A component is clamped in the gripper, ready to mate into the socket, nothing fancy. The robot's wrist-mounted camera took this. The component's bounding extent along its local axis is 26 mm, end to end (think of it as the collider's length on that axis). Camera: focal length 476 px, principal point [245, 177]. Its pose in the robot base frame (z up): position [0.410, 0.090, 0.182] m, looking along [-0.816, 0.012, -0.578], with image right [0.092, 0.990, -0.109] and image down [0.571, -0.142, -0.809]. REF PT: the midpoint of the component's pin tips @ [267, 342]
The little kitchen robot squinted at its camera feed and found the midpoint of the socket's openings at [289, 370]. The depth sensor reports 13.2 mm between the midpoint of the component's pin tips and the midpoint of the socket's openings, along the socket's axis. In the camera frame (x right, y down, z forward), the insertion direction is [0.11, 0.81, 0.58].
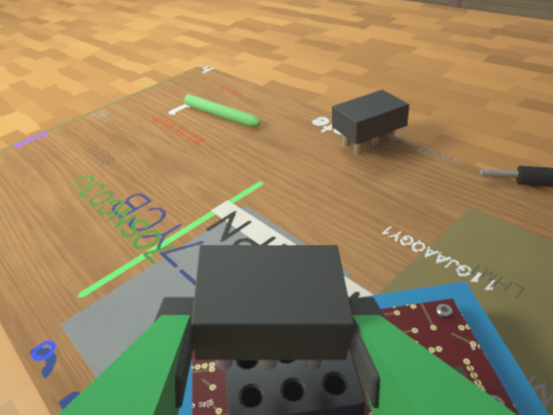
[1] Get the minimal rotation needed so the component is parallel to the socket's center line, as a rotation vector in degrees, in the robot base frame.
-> [6, -3, 0]
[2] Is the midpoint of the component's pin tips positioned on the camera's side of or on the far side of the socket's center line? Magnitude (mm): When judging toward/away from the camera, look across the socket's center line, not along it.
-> far side, 1.0 mm
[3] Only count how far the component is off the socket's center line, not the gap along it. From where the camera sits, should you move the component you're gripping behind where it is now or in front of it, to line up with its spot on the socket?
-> In front
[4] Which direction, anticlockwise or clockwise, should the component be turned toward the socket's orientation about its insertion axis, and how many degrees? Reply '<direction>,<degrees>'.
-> anticlockwise,5
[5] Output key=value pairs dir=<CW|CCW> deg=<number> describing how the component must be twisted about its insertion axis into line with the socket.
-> dir=CCW deg=5
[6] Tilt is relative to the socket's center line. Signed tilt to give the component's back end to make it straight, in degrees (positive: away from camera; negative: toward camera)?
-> +3°
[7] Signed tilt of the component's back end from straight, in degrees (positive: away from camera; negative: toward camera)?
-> -3°
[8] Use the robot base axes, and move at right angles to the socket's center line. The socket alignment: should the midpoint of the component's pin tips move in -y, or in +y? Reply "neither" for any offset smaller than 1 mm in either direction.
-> +y
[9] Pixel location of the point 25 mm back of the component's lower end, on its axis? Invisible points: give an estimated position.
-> [270, 284]
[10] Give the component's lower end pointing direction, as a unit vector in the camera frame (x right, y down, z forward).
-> [0.00, 0.79, 0.62]
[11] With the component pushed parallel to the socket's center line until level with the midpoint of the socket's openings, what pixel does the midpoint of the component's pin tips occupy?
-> [271, 369]
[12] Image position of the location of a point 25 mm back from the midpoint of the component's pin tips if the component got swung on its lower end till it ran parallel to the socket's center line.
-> [259, 281]
